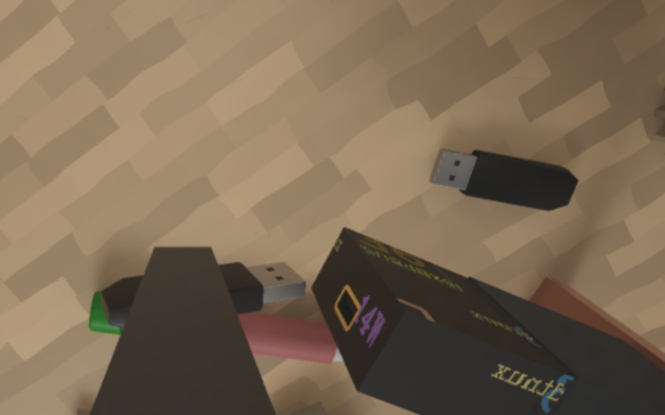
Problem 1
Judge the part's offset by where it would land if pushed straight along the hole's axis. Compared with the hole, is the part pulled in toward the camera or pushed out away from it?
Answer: Pushed out

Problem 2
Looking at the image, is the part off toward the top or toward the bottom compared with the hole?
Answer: It's off toward the top of the image.

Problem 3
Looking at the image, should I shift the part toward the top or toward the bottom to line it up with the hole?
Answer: Shift it toward the bottom of the image.

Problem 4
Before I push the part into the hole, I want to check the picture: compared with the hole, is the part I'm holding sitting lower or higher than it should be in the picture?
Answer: higher

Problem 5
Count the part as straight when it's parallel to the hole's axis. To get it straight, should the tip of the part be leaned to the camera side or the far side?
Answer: Lean it 12° to the camera side.

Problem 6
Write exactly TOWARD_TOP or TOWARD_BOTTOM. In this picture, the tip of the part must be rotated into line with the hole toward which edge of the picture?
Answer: TOWARD_BOTTOM
